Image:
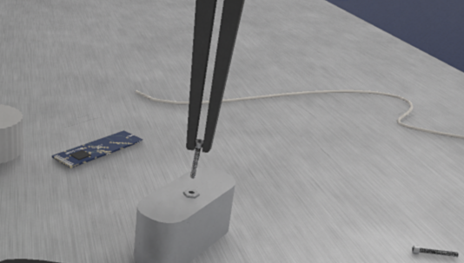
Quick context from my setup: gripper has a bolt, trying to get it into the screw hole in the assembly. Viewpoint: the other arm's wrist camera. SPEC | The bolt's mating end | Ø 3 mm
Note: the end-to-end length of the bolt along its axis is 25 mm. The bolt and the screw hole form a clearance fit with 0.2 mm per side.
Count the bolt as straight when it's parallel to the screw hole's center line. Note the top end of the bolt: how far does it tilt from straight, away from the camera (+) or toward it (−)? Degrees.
-14°
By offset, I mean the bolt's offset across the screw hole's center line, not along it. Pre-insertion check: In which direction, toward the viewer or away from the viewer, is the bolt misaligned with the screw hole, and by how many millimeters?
Away from the viewer, 2.9 mm
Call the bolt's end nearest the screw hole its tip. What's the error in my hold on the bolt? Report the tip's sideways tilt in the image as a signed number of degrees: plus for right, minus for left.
-4°
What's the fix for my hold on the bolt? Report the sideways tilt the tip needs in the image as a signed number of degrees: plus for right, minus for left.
4°
